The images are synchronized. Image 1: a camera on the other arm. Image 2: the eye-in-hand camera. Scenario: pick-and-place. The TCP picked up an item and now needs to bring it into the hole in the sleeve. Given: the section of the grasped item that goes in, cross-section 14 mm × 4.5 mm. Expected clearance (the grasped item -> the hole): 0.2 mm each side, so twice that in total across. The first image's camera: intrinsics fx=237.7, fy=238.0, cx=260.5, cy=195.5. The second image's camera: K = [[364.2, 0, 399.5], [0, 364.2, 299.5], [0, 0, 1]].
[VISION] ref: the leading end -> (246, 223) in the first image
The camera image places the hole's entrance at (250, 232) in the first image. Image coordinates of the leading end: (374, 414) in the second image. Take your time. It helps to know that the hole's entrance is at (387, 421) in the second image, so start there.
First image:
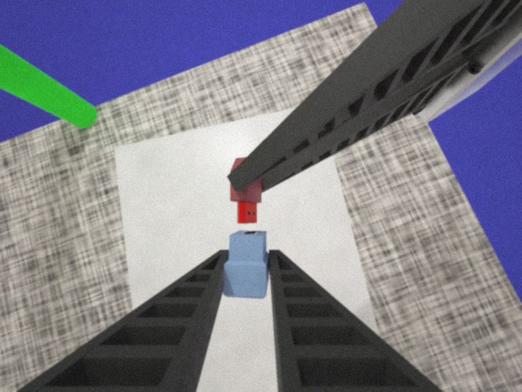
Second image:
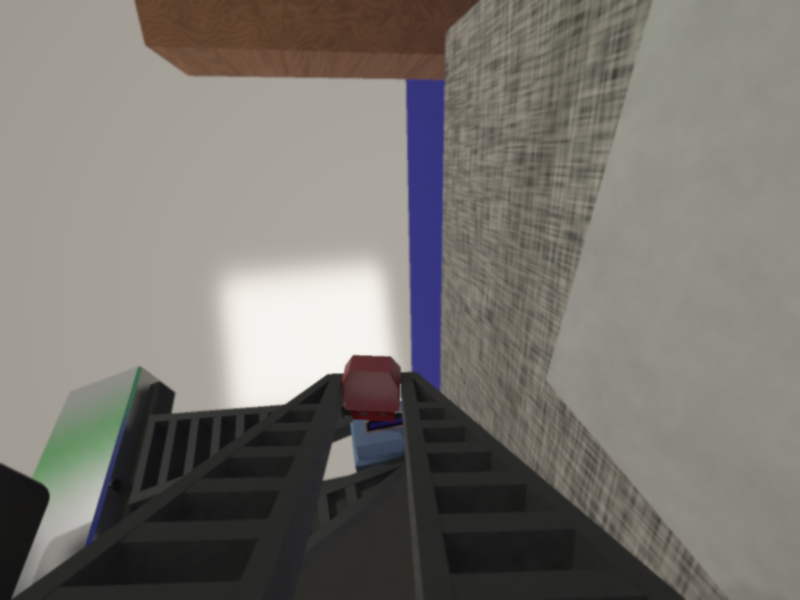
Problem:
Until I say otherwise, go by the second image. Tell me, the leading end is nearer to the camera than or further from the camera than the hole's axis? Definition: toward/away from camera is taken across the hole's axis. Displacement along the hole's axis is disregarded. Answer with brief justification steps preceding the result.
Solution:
The second image: leading end at (374, 414), hole at (387, 421)
The first image: leading end at (246, 223), hole at (250, 232)
Let g be the gap along the axis, d the offset away from the second image's camera, and s the offset to the right in the second image
s ≈ -4.1 mm
In the second image it looks 2.5 mm out along the axis: 0.47 g + 0.88 d + 0.03 s = 2.5
In the first image it looks 3.9 mm out along the axis: 1.0 g + 0.02 d + 0.09 s = 3.9
Solving: g = 4.3 mm, d = 0.7 mm
Final answer: Further

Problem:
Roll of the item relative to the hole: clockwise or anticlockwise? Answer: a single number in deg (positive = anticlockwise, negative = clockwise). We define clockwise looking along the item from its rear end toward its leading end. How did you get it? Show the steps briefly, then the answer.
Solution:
Across its leading end, its midline runs from (353, 413) to (395, 415)
Matched to the hole, that would run from (353, 418) to (394, 411)
So it's rolled about 14° clockwise
Final answer: -14

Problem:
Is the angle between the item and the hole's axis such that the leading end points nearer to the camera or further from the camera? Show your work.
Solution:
If it were straight, the item would be seen about 29° from end-on
It's seen about 31° from end-on
Its rear end leans 31 - 29 = 2° further from the camera, so its leading end points nearer to the camera
Final answer: Nearer

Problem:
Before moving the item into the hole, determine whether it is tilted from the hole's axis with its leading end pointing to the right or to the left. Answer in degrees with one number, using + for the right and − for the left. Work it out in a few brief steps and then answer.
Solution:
Leading end at (374, 414)
20 mm back along its center line: (371, 378)
If it were straight, that would be at (369, 380)
The difference has a component of 2.2 px to the right
At about 3.39 px/mm, that's 2.2 / 3.39 = 0.6 mm
Its rear end leans asin(0.6 / 20) = 2° that way, so its leading end points to the left
Final answer: -2
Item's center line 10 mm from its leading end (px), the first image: (246, 200)
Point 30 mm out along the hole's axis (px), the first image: (251, 165)
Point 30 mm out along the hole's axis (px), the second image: (383, 369)
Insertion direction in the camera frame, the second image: [0.01, 0.72, 0.69]
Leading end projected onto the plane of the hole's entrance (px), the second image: (374, 421)
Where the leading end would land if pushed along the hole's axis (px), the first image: (246, 233)

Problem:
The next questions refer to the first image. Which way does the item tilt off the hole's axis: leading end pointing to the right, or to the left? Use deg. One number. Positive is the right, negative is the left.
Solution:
1
